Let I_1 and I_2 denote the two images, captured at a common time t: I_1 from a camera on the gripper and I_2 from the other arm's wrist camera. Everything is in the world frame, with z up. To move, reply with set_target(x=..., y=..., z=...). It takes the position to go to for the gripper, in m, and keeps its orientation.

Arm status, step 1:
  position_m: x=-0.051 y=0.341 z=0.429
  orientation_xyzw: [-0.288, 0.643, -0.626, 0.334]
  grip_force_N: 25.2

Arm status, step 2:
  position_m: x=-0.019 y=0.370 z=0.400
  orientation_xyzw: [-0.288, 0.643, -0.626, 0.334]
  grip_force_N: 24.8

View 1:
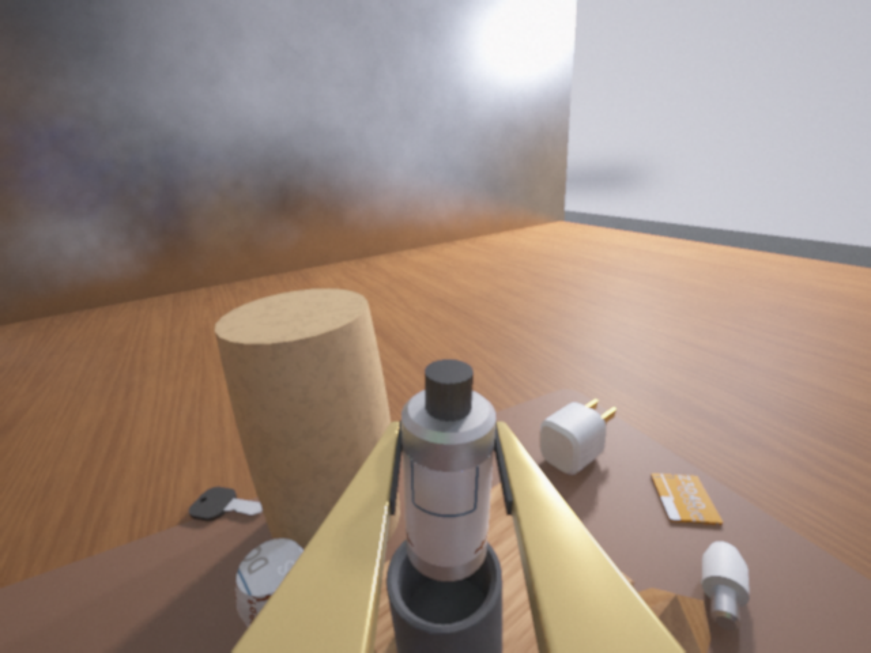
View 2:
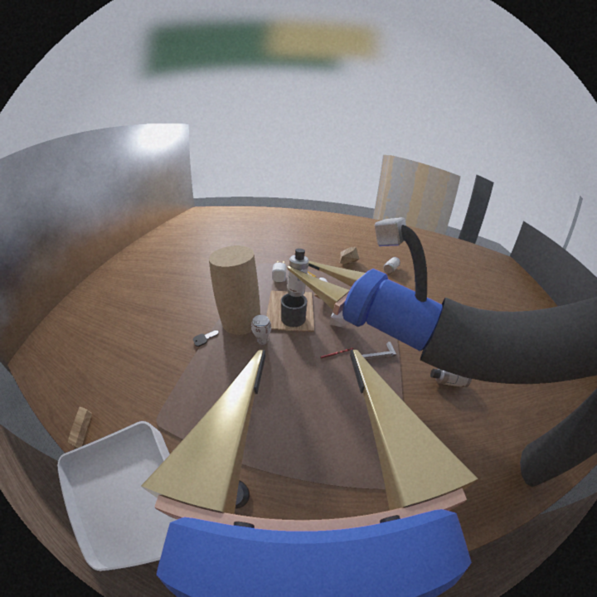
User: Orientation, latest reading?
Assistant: [-0.288, 0.643, -0.626, 0.334]
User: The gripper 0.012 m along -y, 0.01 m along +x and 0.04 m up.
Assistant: set_target(x=-0.009, y=0.358, z=0.440)
